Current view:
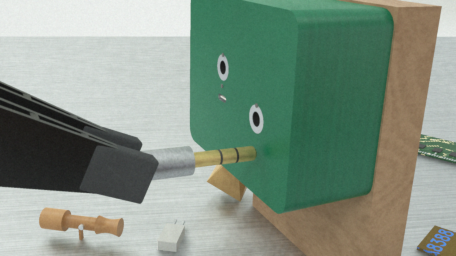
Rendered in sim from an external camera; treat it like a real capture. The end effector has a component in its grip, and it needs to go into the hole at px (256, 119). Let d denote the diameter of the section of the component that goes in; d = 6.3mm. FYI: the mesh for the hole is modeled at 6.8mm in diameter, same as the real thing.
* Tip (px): (254, 153)
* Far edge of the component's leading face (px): (251, 153)
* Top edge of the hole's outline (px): (255, 111)
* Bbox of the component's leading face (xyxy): [251, 147, 256, 158]
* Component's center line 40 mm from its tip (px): (166, 163)
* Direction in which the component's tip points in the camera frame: [0.90, -0.08, 0.42]
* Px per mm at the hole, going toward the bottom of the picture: 2.3
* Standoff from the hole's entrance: 3 mm
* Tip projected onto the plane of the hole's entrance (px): (260, 152)
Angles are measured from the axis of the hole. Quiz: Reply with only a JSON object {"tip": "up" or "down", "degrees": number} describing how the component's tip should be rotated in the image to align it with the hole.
{"tip": "up", "degrees": 2}
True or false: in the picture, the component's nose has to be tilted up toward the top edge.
True
